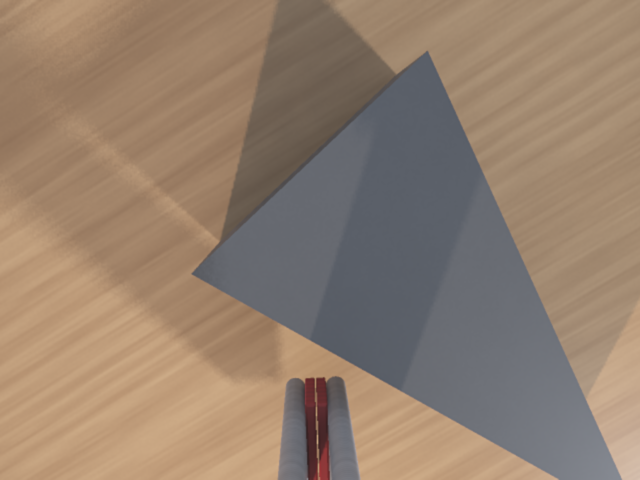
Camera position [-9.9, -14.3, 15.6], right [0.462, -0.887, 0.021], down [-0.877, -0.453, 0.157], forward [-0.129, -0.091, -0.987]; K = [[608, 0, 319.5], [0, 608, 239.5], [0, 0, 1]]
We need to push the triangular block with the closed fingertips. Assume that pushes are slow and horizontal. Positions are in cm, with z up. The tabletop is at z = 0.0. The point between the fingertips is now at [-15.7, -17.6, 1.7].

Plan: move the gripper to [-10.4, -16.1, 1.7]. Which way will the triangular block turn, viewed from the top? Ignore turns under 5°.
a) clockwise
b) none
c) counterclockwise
a

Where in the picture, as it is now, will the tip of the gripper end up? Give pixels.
[362, 198]
